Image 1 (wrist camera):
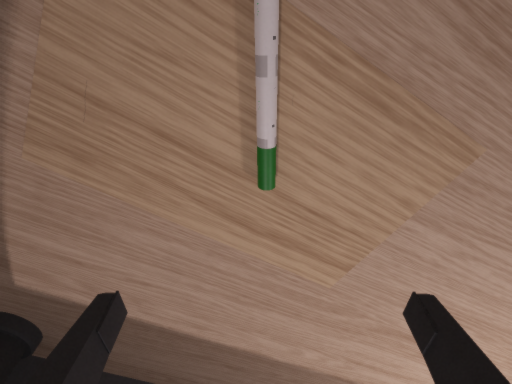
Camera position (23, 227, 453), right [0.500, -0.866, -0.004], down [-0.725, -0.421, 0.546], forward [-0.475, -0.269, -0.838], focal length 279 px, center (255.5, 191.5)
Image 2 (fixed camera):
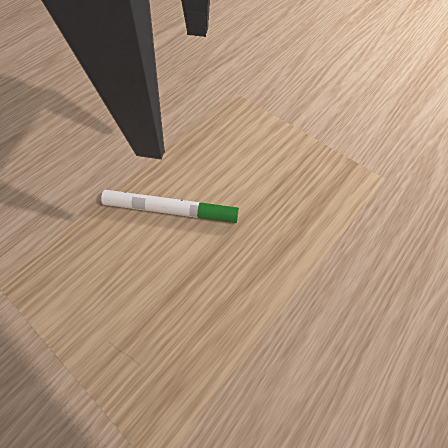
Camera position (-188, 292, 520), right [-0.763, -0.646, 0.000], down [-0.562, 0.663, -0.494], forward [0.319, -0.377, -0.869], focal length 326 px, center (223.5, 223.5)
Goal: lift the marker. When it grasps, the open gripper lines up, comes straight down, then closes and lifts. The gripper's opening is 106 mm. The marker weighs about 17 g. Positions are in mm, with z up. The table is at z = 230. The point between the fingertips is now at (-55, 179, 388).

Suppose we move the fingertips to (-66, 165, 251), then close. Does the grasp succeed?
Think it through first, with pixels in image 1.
Open fingertips: (204, 167) and (334, 167)
Their height above the table: 21 mm
Way in: clear.
Between the pads: nothing. They close 5 mm short of it.
Answer: No.

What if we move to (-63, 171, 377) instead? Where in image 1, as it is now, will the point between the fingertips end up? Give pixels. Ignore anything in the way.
(270, 295)

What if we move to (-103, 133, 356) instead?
(288, 321)

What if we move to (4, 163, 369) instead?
(392, 177)

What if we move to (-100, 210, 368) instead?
(160, 294)
